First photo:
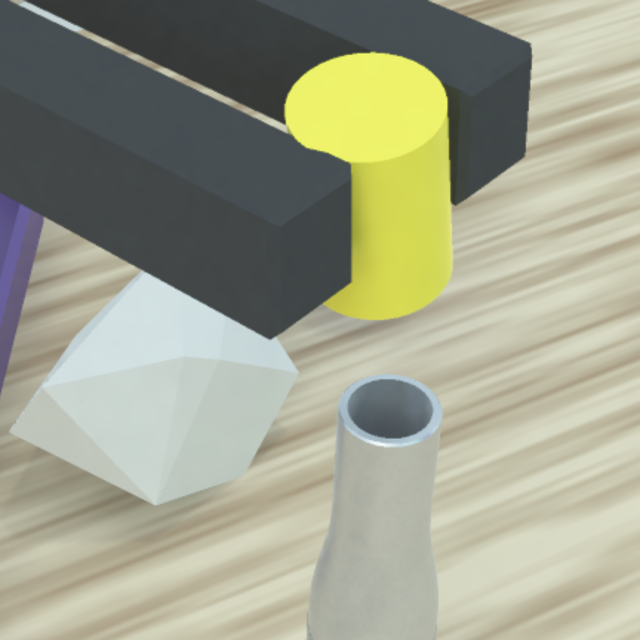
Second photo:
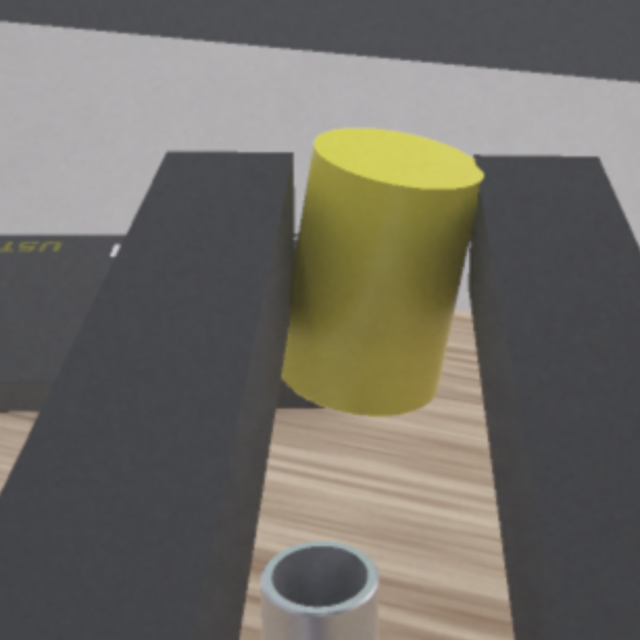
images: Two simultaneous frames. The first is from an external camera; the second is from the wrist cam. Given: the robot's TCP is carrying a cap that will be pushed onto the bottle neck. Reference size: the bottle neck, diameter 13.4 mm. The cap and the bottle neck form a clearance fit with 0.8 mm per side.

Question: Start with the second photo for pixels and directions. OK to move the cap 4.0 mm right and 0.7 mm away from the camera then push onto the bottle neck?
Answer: Not yet. That move goes the wrong way. Swing the cap's back end 9.3° left, pivoting on its lower end. Move the cap 4.0 mm left and 0.7 mm away from the camera. Then slide it straight on.
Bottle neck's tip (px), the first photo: [390, 408]
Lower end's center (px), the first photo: [378, 266]
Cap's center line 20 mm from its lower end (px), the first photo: [368, 139]
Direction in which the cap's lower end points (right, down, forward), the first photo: [0.04, 0.64, 0.77]
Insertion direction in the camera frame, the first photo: [-0.07, 0.72, 0.69]
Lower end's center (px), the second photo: [357, 374]
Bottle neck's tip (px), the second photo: [319, 575]
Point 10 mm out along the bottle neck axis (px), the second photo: [319, 498]
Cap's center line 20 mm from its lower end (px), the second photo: [390, 201]
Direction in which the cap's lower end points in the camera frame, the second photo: [-0.18, 0.94, 0.29]
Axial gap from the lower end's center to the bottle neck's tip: 25.6 mm
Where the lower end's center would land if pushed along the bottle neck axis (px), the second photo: [355, 578]
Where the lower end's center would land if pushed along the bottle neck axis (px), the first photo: [367, 422]
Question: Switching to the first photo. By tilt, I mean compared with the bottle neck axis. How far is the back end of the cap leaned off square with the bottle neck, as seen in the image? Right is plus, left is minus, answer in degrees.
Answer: -6.0°
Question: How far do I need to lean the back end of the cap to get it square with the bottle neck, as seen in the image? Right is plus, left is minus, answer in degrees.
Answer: 6.0°
